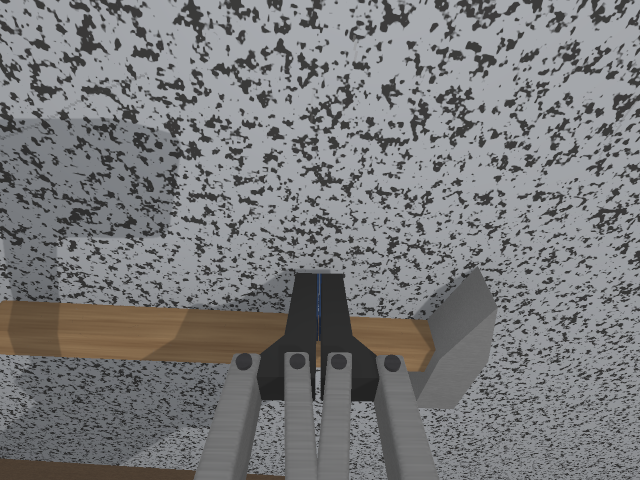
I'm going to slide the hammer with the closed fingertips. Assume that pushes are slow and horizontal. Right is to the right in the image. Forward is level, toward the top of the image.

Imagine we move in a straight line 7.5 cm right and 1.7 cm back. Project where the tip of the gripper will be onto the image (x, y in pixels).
(500, 314)

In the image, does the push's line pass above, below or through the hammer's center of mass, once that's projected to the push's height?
Above it

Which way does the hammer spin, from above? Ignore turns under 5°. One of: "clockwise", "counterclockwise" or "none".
clockwise

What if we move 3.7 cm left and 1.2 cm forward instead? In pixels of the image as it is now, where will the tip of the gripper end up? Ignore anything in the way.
(215, 264)

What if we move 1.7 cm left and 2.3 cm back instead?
(279, 322)
